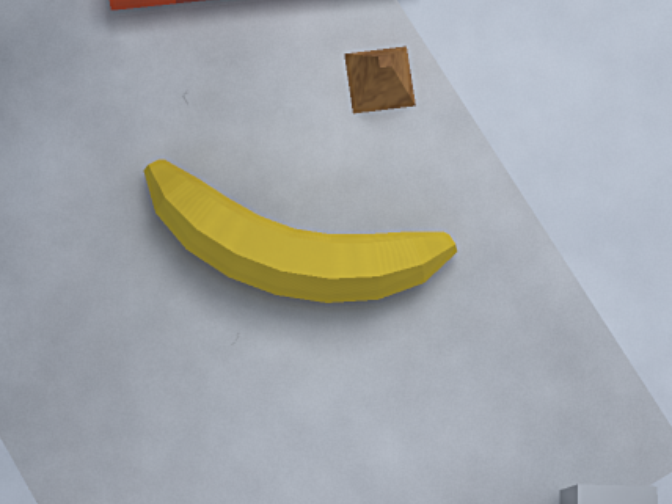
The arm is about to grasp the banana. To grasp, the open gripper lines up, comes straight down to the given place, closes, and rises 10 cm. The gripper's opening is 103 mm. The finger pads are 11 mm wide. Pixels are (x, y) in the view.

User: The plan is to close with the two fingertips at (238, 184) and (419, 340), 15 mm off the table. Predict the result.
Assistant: It slips out of the fingers as they lift.
